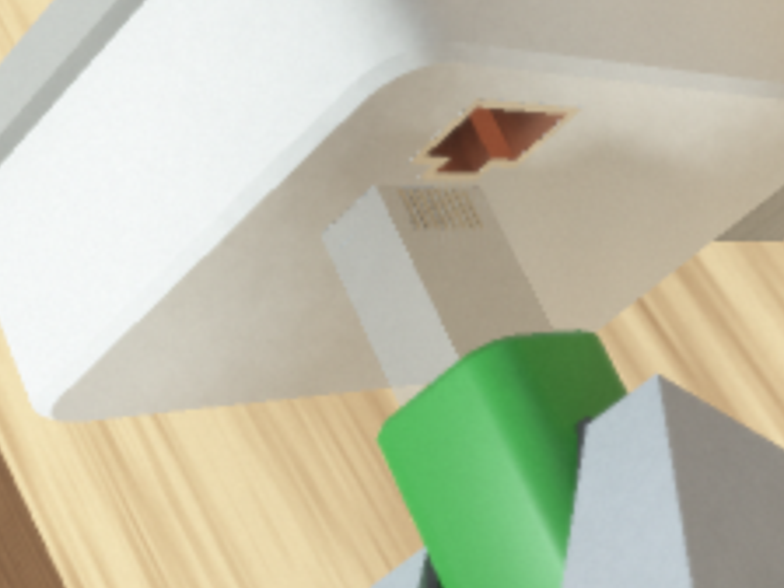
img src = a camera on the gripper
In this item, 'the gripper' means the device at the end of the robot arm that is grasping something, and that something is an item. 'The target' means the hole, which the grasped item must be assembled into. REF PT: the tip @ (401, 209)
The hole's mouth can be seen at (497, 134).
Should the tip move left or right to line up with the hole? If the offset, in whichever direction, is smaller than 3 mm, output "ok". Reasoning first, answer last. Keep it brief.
Tip at (401, 209), hole at (497, 134)
Gap along the axis ≈ 8.0 mm
Pushed straight in, it lands at (359, 122)
Its miss has a component of 117.2 px left
Scale that way ≈ 12.44 px/mm
Offset = 117.2 / 12.44 = 9.4 mm
Answer: Right
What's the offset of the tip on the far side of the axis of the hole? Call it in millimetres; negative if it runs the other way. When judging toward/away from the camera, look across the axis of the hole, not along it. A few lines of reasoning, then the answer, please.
Tip at (401, 209), hole at (497, 134)
Gap along the axis ≈ 8.0 mm
Pushed straight in, it lands at (359, 122)
Its miss has a component of 72.0 px to the near side
Scale that way ≈ 5.18 px/mm
Offset = 72.0 / 5.18 = 13.9 mm
Answer: -13.9
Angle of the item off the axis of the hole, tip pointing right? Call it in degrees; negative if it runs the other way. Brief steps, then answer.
Tip at (401, 209)
20 mm back along its center line: (515, 442)
If it were straight, that would be at (515, 442)
The difference has a component of 0.0 px left
At about 14.12 px/mm, that's 0.0 / 14.12 = 0.0 mm
Its tail end leans asin(0.0 / 20) = 0° that way
Answer: 0
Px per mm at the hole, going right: 11.8
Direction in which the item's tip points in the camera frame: [-0.45, -0.83, 0.33]
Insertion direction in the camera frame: [-0.45, -0.83, 0.33]
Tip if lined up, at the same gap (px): (537, 213)
